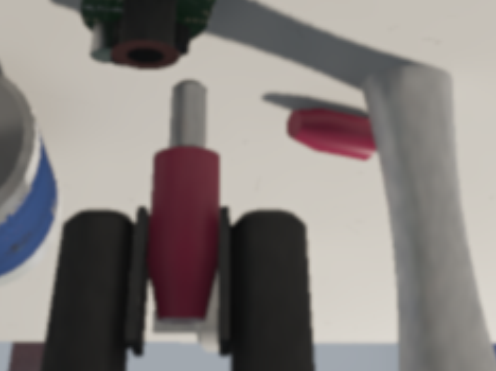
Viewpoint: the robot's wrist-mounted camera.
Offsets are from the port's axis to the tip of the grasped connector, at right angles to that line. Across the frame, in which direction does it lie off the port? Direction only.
right

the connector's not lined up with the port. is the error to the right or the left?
to the right
